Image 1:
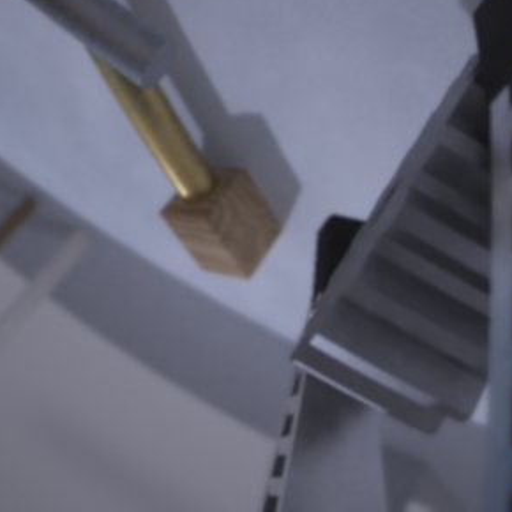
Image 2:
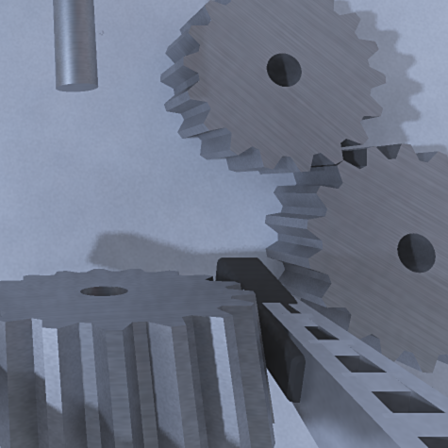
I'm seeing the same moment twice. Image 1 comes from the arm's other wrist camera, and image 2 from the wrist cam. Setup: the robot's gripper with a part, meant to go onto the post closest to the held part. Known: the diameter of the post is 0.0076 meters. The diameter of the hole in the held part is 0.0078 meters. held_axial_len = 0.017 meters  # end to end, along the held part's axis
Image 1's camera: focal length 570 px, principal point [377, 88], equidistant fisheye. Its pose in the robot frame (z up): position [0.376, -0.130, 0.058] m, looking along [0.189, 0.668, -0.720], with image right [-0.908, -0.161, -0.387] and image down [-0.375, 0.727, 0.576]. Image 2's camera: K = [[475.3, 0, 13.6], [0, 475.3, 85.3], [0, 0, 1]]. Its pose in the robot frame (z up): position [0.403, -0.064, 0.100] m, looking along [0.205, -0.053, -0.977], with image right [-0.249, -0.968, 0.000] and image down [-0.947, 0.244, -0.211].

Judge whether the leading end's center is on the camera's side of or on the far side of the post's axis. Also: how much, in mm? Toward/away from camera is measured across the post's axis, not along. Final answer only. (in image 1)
Camera's side, 2.6 mm

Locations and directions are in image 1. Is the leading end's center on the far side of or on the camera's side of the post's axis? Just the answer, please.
Camera's side

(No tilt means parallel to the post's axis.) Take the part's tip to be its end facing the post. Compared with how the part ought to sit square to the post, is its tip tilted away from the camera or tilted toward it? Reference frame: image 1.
Away from the camera

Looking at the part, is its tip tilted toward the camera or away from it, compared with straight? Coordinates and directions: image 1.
away

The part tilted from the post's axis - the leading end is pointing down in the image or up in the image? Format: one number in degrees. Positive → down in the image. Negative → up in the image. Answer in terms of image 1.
1
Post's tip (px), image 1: [159, 65]
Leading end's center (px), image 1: [386, 201]
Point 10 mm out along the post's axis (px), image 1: [218, 106]
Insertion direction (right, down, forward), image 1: [-0.84, -0.54, 0.03]
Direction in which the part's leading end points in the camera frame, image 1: [-0.85, -0.52, 0.06]
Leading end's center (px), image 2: [103, 291]
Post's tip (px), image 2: [76, 87]
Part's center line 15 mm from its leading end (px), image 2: [112, 392]
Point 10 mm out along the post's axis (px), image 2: [79, 143]
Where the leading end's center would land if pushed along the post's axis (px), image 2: [93, 87]
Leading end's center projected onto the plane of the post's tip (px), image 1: [159, 51]

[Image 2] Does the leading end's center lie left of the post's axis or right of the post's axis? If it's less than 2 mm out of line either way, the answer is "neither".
Right

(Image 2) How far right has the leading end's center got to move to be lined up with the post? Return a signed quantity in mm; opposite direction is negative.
-3.0
